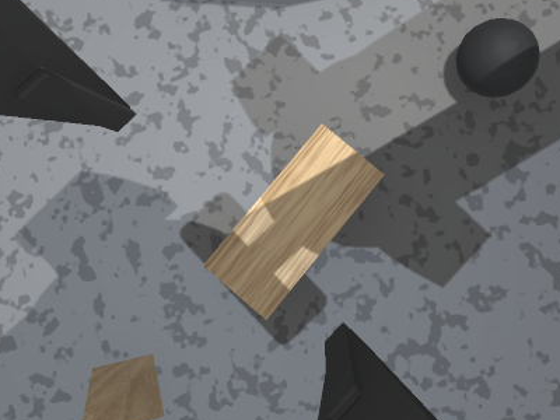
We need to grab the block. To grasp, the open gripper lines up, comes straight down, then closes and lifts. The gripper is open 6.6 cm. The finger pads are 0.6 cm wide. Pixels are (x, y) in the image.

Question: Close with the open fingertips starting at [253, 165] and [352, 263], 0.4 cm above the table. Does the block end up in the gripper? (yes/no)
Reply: yes
